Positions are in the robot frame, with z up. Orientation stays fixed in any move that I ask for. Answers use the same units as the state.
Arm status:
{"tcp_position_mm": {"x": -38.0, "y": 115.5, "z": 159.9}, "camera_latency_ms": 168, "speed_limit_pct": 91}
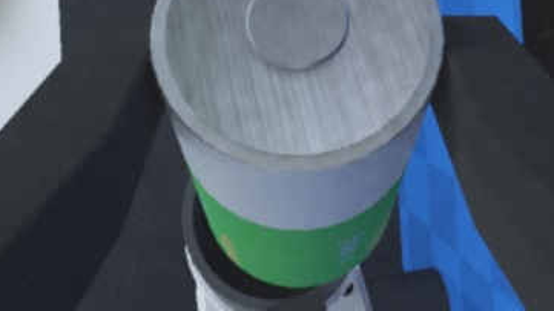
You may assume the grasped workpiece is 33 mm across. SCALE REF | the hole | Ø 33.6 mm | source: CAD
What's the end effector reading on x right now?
-38.0
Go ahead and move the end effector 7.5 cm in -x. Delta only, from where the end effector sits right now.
{"x": -75.0, "y": 0.0, "z": 0.0}
